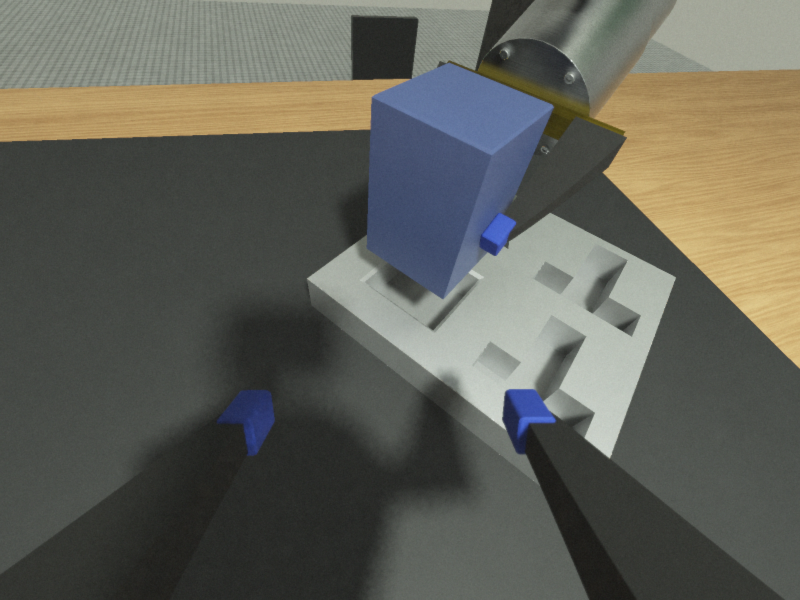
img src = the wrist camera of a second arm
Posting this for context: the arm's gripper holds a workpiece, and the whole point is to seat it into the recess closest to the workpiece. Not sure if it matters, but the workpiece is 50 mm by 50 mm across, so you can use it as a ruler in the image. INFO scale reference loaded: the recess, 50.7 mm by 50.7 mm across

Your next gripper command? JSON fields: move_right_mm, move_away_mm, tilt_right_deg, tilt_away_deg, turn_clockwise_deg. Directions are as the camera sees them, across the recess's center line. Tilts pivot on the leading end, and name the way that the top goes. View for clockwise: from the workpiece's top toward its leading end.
{"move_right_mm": 0.1, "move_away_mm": -0.2, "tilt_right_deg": 0, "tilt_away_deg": 0, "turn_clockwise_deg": 0}
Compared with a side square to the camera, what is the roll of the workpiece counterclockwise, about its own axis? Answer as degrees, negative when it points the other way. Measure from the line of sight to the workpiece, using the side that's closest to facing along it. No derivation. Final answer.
-26
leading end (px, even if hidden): (430,249)
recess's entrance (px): (423,278)
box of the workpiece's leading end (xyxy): [369, 209, 489, 298]
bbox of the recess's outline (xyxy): [364, 237, 479, 328]
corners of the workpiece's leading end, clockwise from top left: (369,249), (421,209), (489,248), (442,298)
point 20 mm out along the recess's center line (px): (429,255)
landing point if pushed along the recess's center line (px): (423,278)
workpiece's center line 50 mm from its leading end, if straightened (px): (450,167)
